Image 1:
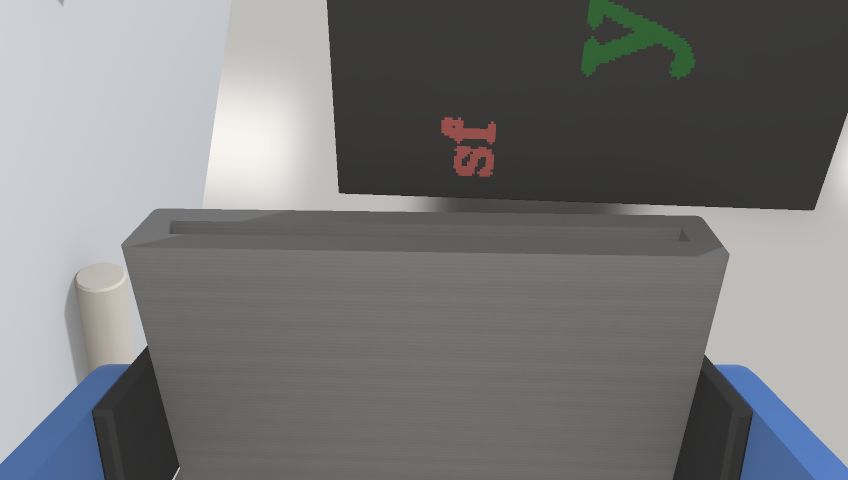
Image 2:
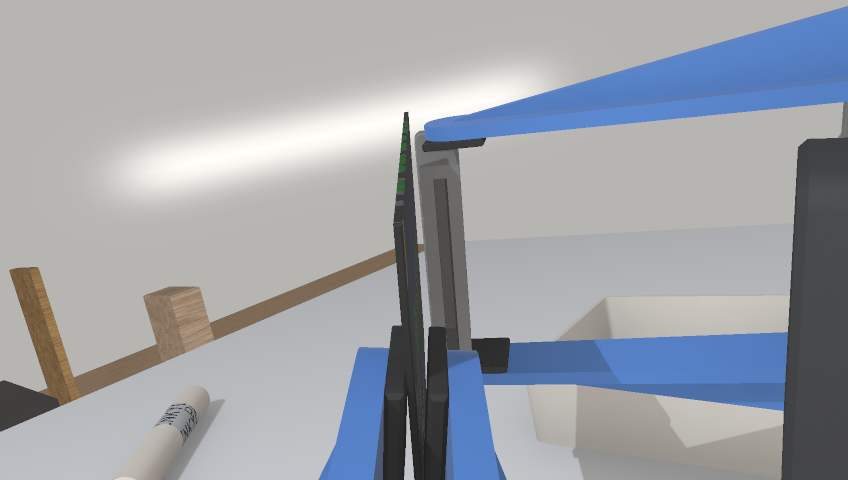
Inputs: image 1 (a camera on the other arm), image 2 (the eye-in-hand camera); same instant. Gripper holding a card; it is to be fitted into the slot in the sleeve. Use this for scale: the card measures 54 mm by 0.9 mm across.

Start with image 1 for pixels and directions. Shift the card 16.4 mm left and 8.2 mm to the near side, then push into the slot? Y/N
Yes. It's already straight, so go ahead.
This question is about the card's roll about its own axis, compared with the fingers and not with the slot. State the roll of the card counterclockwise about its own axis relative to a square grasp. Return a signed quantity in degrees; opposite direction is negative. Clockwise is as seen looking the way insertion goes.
5.5
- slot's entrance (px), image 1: (420, 230)
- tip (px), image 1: (570, 200)
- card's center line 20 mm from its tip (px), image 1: (595, 21)
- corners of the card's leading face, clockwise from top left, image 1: (351, 191), (797, 207), (801, 211), (350, 194)
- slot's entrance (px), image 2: (448, 290)
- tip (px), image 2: (414, 227)
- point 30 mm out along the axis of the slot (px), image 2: (454, 350)
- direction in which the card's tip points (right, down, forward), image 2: [-0.01, -0.32, 0.95]
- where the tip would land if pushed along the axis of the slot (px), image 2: (414, 226)
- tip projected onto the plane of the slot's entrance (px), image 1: (570, 205)
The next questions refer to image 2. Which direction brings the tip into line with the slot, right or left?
right
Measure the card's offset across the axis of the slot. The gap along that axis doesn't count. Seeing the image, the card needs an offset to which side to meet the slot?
The right
